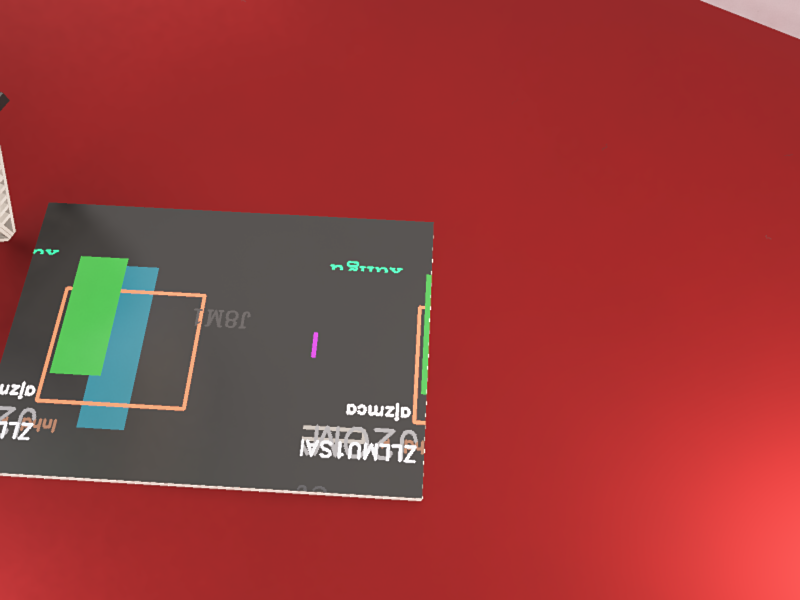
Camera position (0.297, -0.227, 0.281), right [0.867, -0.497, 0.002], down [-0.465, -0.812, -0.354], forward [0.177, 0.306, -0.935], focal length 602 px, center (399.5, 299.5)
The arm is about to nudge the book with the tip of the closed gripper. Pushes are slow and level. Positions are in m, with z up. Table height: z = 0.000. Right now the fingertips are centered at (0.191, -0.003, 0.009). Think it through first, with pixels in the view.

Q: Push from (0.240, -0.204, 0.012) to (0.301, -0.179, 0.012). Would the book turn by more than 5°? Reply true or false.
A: Center of mass: (224, 343)
Path: (253, 549) to (353, 423)
Looking along the push, its line passes 0.071 m right of the center of mass.
Pushing on the right turns it counterclockwise.
Answer: true
